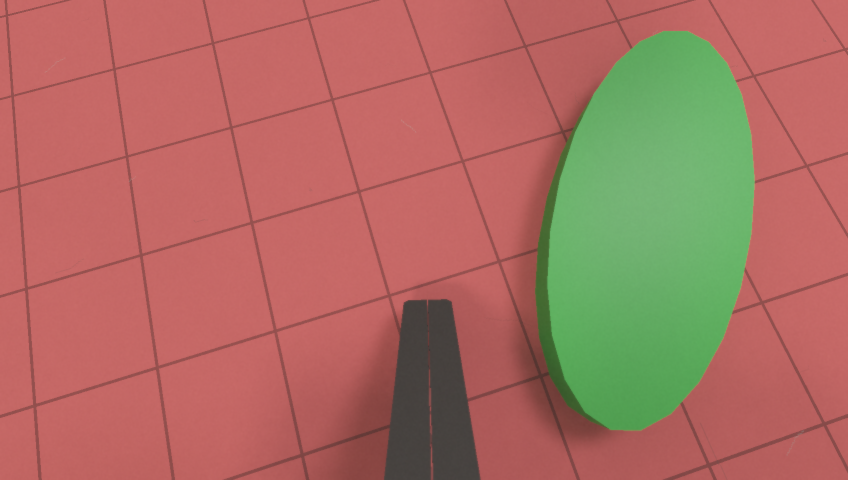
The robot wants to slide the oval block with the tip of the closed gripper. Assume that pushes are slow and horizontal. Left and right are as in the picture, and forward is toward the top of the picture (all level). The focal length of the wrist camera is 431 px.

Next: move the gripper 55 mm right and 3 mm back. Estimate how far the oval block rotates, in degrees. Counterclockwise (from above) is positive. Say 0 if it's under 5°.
28
